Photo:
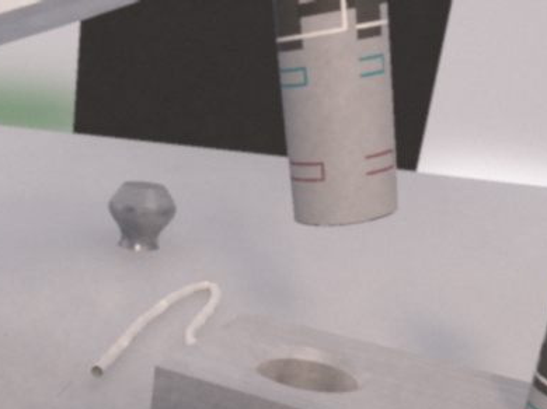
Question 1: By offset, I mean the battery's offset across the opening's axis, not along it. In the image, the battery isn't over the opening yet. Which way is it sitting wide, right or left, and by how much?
Right, 2 mm
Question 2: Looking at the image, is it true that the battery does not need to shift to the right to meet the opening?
Yes
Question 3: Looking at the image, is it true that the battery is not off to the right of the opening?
No
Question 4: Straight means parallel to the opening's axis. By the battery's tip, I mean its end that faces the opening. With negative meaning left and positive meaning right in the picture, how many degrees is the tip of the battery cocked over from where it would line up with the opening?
14°
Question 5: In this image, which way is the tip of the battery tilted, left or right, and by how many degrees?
Right, 14 degrees
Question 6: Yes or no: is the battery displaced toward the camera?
No
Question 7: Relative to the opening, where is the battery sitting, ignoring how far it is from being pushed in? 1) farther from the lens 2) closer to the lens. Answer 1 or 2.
1
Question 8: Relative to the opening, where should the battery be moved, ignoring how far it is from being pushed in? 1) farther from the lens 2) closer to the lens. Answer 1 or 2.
2
